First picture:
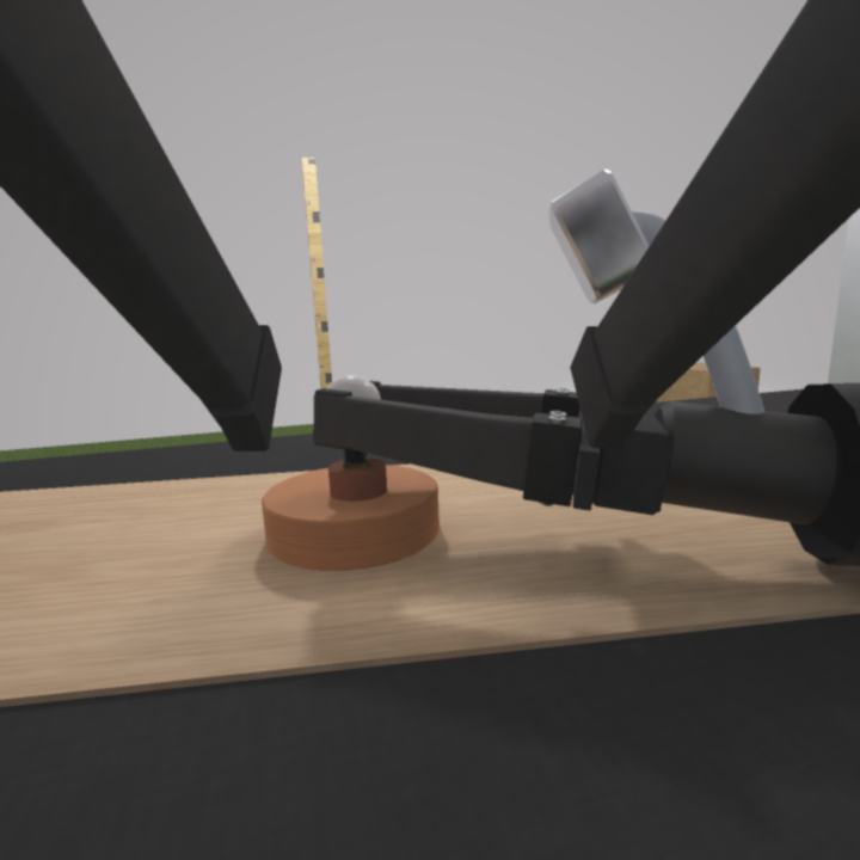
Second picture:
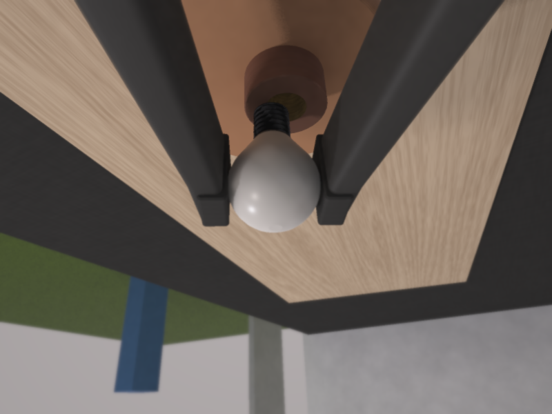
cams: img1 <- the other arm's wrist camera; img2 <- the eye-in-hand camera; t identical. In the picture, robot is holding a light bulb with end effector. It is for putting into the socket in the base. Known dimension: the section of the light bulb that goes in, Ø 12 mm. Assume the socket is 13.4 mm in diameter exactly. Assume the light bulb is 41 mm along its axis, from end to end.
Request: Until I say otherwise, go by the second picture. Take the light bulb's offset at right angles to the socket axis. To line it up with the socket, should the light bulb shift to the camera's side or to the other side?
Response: the camera's side
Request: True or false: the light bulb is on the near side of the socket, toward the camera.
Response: False
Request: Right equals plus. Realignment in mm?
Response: 4.9 mm
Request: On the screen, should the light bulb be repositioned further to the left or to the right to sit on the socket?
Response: It should be repositioned further to the right.
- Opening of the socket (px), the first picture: [357, 465]
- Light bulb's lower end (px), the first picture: [355, 461]
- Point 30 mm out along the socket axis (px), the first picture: [352, 401]
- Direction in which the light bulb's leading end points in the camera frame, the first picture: [0.04, 0.98, 0.21]
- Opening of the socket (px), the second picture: [285, 108]
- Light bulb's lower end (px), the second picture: [271, 113]
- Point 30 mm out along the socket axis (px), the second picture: [291, 187]
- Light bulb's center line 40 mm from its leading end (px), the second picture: [275, 223]
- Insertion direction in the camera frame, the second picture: [-0.03, -0.89, 0.46]
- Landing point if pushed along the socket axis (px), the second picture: [271, 113]
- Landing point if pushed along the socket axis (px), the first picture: [356, 462]
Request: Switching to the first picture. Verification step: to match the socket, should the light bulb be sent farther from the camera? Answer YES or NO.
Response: NO
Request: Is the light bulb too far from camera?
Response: Yes
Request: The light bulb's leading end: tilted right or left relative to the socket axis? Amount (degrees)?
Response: 0 deg
